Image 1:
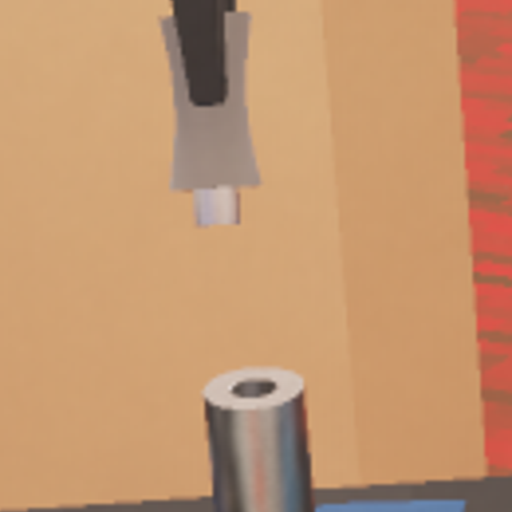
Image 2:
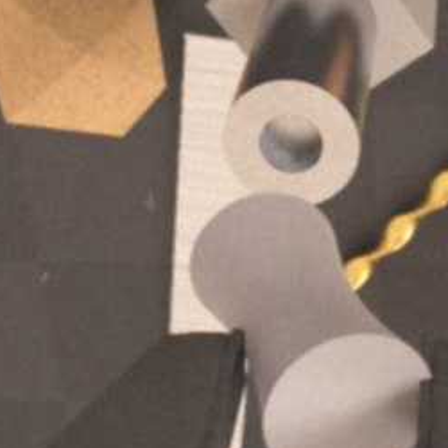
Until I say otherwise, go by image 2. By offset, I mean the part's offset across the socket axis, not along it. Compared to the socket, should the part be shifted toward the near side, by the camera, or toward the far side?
Toward the far side, 2.5 mm.
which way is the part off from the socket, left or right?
left
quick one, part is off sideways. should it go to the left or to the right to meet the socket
to the right
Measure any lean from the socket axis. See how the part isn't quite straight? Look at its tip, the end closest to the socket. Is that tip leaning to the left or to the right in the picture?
Left
